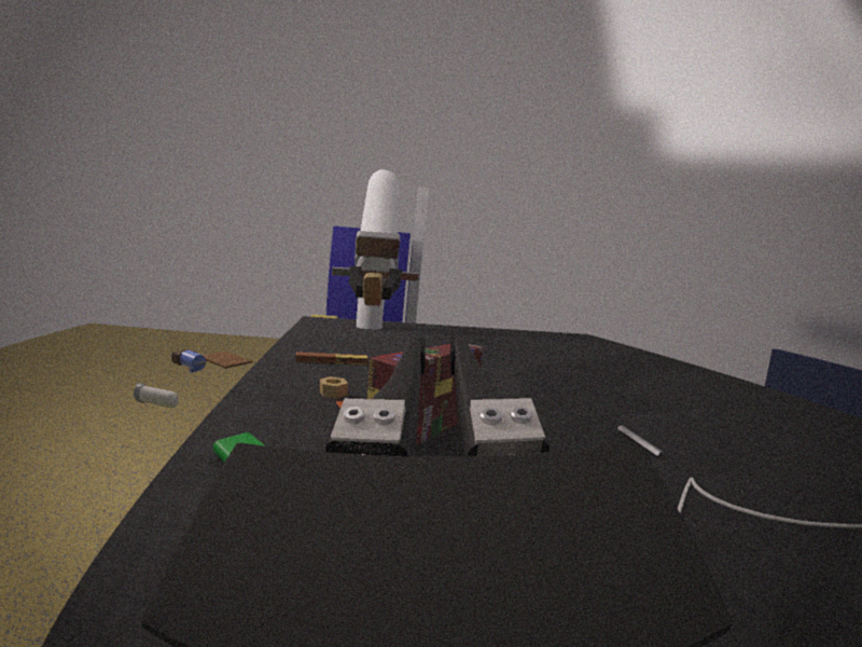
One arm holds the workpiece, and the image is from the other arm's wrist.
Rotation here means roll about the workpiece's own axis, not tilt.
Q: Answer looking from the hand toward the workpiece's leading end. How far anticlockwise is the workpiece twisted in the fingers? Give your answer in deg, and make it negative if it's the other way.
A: -5
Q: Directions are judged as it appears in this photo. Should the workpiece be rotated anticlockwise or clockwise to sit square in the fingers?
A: Clockwise
